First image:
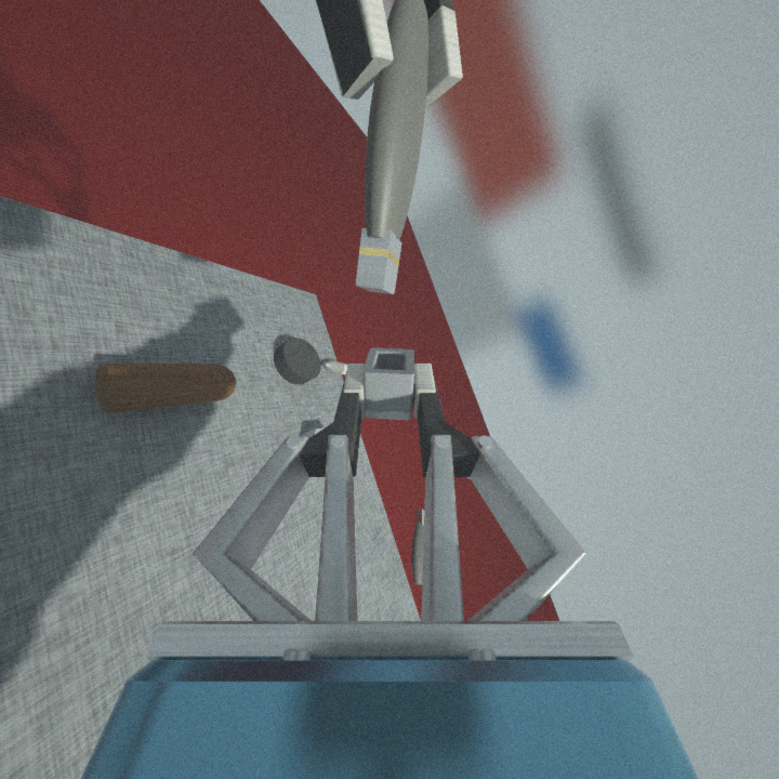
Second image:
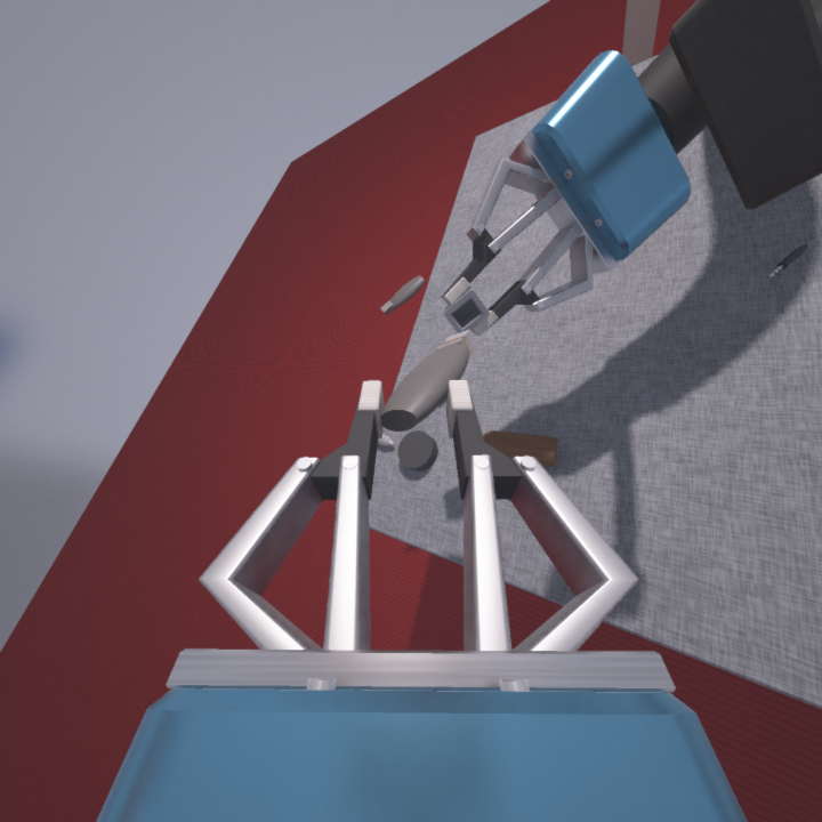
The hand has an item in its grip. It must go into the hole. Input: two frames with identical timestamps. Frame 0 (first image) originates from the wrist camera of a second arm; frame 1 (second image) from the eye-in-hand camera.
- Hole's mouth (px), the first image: [390, 359]
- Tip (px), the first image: [375, 290]
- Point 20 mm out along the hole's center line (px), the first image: [391, 315]
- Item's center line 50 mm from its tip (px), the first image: [394, 150]
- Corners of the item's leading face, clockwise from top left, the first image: [356, 285], [382, 289], [393, 294], [370, 291]
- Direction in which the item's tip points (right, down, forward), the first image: [-0.15, 0.96, 0.25]
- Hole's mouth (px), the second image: [466, 314]
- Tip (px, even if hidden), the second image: [462, 341]
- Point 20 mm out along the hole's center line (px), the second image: [467, 320]
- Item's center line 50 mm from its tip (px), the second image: [432, 377]
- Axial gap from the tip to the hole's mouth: 27 mm
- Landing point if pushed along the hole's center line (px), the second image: [461, 330]
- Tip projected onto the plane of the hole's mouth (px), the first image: [376, 350]
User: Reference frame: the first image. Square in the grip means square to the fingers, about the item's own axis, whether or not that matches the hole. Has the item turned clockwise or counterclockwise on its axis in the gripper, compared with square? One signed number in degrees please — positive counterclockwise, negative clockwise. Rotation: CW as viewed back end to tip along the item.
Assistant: 28
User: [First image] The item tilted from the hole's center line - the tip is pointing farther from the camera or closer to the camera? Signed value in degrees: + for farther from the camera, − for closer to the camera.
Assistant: -18
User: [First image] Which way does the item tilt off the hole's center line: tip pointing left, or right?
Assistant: Left
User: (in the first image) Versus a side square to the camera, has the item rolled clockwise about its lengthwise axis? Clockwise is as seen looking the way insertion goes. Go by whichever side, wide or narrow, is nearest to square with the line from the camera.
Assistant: Yes
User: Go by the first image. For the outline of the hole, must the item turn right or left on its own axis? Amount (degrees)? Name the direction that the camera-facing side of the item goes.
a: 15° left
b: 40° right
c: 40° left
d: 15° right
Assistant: d
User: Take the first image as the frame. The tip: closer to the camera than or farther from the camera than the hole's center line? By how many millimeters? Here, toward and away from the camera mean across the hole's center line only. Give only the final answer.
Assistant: Farther, 10 mm
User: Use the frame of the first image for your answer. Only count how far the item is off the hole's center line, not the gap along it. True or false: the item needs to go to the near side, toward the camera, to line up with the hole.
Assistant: True
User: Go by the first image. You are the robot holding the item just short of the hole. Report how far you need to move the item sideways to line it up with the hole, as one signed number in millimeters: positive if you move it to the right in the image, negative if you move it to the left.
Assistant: +6 mm
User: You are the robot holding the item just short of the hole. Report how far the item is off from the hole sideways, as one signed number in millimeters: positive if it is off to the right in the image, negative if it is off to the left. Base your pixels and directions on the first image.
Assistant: -6 mm
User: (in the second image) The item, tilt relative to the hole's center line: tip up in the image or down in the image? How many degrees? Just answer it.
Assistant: Up, 7°
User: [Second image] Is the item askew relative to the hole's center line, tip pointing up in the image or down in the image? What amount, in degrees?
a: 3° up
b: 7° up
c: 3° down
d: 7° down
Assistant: b
